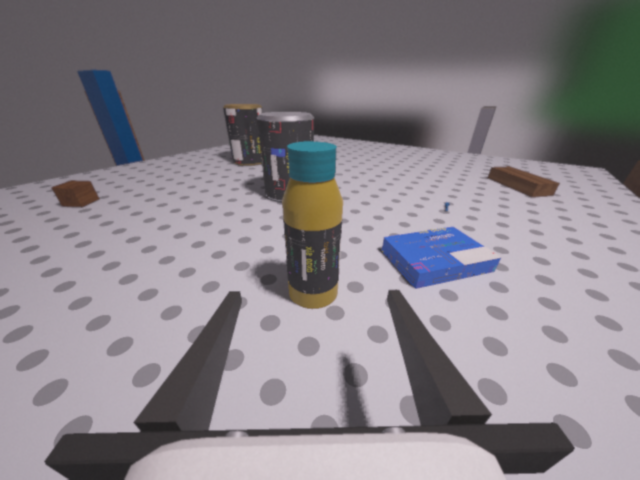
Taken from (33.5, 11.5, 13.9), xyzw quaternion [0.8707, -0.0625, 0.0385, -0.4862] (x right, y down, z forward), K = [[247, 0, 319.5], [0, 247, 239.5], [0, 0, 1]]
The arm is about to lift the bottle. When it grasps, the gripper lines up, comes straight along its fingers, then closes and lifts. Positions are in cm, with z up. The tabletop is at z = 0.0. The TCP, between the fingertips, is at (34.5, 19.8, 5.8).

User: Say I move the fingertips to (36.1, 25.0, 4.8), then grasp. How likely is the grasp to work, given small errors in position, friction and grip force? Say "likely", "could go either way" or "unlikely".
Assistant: unlikely

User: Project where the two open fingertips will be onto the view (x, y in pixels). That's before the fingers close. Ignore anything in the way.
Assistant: (277, 249) and (378, 248)

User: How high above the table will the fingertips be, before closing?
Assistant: 4.8 cm

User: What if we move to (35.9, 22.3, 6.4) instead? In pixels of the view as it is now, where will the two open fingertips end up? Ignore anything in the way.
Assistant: (271, 251) and (396, 250)

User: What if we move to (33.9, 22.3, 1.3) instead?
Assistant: (248, 321) and (353, 319)

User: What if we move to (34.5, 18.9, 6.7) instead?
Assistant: (234, 295) and (399, 293)

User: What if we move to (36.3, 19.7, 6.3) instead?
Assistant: (280, 285) and (426, 283)

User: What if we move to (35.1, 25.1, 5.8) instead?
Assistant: (260, 235) and (365, 234)

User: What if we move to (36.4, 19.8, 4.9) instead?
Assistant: (284, 305) and (421, 303)

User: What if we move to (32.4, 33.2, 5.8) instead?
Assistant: (235, 192) and (309, 192)

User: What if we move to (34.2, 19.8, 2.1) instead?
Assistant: (247, 347) and (372, 345)
